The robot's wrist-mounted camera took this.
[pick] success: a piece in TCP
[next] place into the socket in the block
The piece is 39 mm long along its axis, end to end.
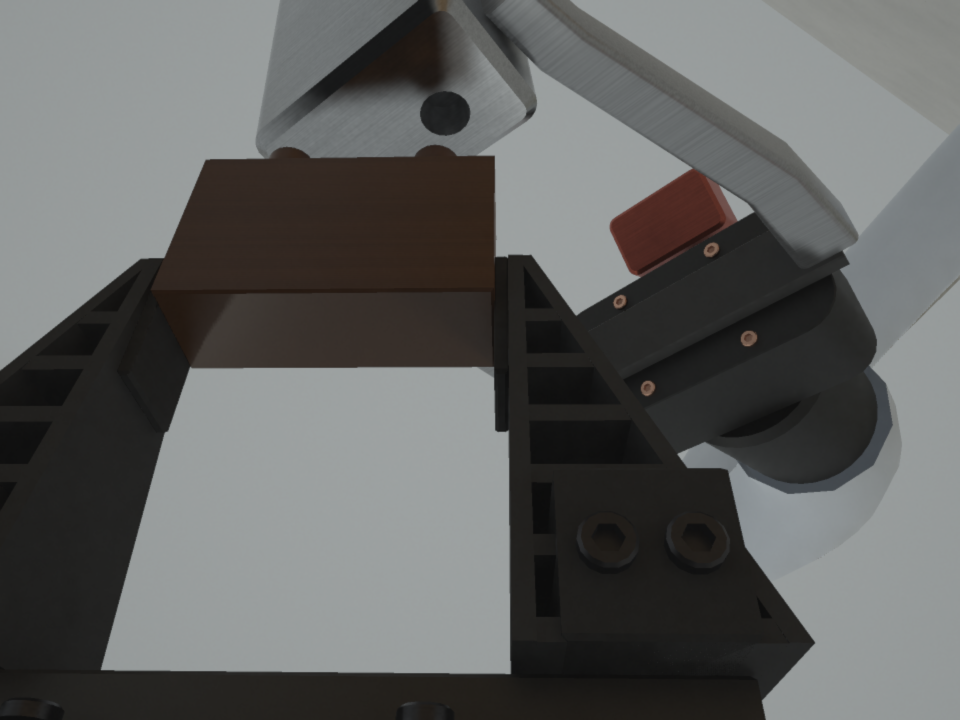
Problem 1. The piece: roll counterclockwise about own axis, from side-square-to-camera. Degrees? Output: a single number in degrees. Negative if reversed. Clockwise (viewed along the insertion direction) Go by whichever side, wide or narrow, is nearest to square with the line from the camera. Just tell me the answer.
17

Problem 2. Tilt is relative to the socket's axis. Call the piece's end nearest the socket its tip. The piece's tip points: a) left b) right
b

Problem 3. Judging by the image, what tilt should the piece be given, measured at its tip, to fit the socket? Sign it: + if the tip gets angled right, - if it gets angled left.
-6°

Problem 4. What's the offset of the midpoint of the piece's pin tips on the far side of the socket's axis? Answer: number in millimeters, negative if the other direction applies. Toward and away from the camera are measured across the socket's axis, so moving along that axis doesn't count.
-5.5

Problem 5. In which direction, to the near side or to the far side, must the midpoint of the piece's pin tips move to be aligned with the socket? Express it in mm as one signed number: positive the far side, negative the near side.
5.5

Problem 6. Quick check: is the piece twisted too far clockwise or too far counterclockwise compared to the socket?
clockwise

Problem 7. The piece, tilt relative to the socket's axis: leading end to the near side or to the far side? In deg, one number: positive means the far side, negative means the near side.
1

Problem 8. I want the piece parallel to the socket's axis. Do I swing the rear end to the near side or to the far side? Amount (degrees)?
Far side, 1 degree
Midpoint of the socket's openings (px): [393, 151]
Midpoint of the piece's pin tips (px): [364, 163]
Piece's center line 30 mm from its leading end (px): [340, 287]
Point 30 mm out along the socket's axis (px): [395, 263]
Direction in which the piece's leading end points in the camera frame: [0.02, -0.77, 0.63]
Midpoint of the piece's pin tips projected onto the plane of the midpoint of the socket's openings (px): [365, 124]
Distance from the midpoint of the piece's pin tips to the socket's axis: 7.6 mm
